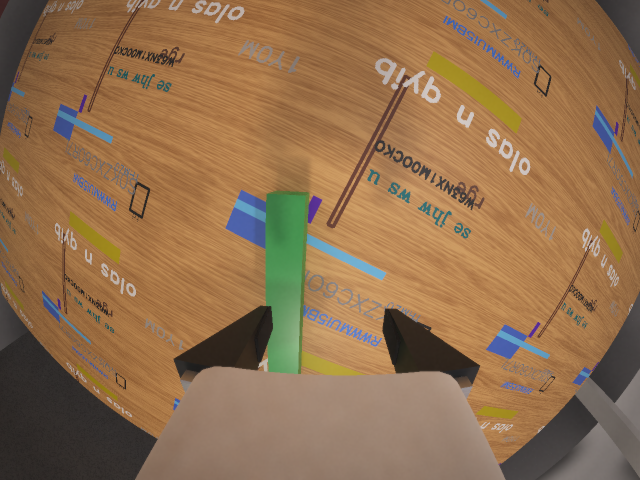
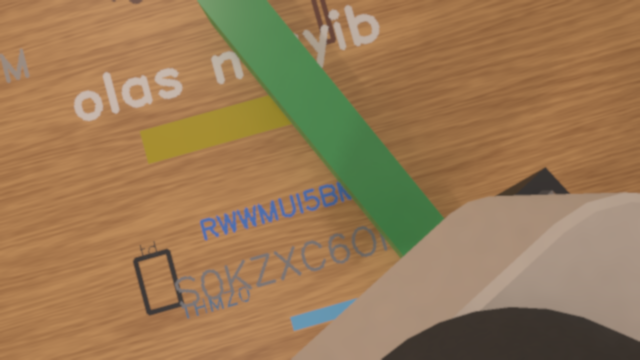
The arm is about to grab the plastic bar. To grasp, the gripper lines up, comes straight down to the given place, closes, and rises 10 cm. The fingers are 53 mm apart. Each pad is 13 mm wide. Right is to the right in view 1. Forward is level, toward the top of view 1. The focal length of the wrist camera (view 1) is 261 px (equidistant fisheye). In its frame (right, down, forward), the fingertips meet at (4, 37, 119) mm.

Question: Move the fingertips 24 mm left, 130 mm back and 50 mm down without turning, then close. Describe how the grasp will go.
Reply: It's held firmly, and lifts cleanly.

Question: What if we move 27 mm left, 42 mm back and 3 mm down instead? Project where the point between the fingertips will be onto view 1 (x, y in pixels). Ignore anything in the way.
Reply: (279, 375)

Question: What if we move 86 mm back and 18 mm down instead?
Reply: (326, 405)

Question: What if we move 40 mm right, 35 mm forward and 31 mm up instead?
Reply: (448, 275)

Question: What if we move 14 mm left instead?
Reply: (299, 318)

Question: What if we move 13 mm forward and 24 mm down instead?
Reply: (328, 274)

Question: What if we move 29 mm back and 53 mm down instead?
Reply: (328, 314)

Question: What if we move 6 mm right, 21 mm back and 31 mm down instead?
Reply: (338, 322)

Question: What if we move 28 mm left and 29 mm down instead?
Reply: (280, 291)
